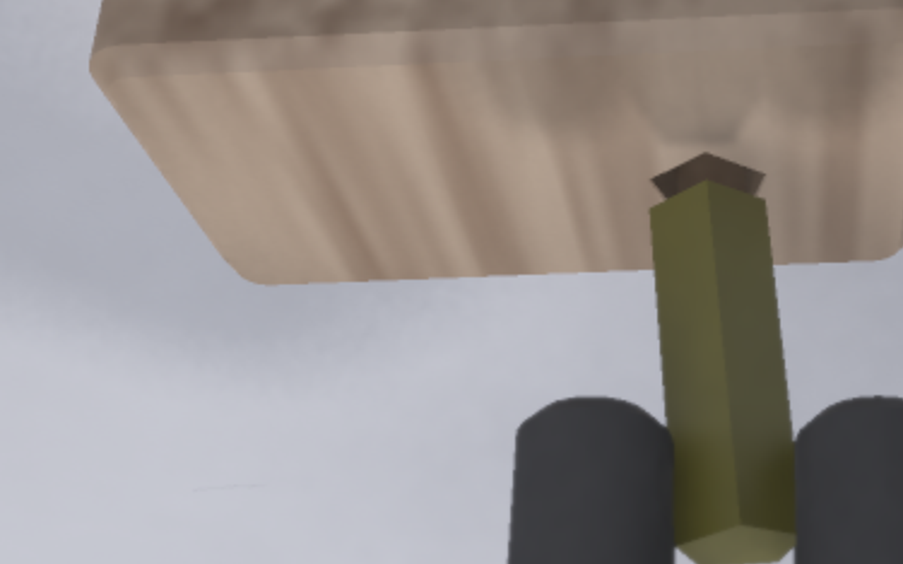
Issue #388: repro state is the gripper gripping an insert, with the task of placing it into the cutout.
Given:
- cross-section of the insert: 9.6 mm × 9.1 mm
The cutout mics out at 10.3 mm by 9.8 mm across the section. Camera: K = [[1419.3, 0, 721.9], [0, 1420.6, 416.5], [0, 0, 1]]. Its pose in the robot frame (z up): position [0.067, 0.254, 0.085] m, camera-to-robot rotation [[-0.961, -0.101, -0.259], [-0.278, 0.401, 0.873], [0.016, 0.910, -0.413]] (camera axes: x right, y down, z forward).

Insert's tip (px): (707, 214)
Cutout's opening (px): (709, 188)
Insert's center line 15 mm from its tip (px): (723, 376)
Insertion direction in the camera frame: [-0.02, -0.91, 0.41]
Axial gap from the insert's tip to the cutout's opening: 7.9 mm
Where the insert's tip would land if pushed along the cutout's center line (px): (706, 135)
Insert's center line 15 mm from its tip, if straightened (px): (709, 377)

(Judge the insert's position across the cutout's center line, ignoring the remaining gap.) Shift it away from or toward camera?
Away

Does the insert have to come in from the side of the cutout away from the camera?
No

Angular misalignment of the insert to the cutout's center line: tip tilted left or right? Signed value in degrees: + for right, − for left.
-4

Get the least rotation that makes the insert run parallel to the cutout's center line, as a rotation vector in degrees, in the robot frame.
[-1, 4, 0]

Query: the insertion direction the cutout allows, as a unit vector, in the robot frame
[0.00, 0.00, -1.00]

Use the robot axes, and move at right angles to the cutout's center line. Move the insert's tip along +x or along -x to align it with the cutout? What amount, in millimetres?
-x, 2.4 mm

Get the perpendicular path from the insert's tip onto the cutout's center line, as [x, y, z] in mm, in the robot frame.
[-2.4, 7.7, 0.0]
